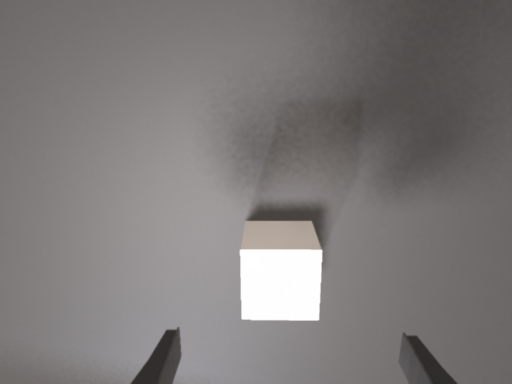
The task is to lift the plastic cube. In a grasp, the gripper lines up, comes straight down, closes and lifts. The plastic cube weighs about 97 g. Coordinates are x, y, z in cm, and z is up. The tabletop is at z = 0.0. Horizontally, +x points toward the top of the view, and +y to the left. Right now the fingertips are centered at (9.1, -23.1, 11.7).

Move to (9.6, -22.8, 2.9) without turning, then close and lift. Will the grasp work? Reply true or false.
true

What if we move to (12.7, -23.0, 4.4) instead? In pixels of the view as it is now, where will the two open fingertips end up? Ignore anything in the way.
(205, 201) and (357, 203)

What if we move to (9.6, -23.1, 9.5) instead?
(191, 298) and (382, 302)
